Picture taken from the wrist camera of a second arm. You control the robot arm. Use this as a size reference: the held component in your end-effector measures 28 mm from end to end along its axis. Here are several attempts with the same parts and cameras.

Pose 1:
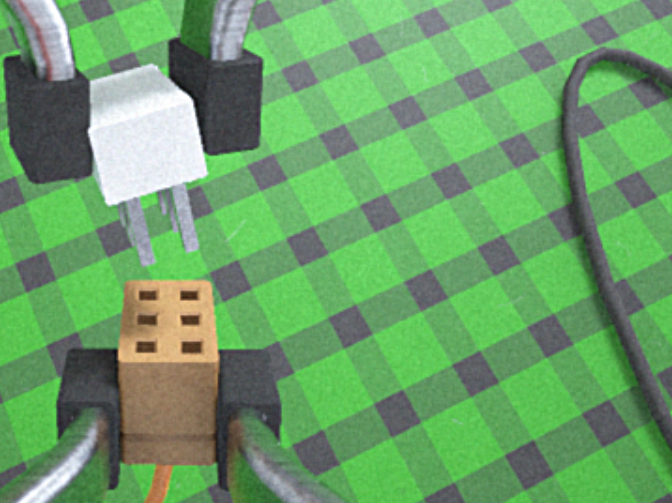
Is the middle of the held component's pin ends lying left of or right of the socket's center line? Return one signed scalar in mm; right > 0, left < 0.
-1.8
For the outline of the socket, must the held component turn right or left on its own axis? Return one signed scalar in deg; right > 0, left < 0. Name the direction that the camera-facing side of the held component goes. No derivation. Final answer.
-15
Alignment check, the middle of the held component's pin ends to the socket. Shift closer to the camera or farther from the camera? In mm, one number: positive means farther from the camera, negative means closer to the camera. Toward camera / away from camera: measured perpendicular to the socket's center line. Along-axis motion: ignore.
-4.5
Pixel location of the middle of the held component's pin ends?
(157, 234)

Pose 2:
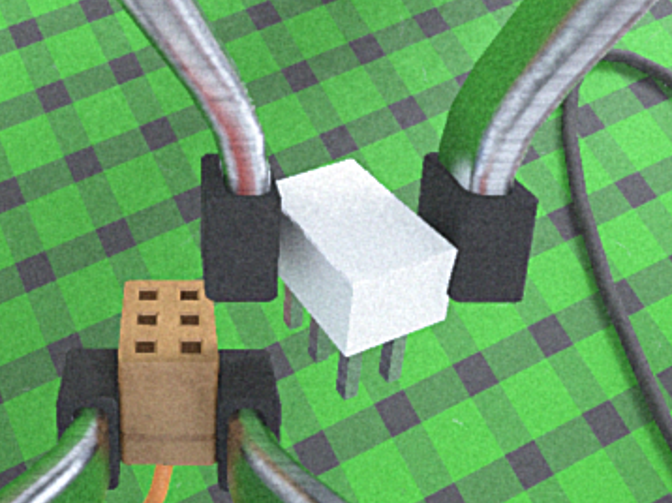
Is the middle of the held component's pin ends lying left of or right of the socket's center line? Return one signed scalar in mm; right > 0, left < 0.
+29.7
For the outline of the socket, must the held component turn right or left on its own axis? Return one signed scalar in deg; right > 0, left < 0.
-23
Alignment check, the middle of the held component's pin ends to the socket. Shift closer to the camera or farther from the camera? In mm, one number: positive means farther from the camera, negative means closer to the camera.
+8.9
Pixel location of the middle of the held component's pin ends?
(338, 348)
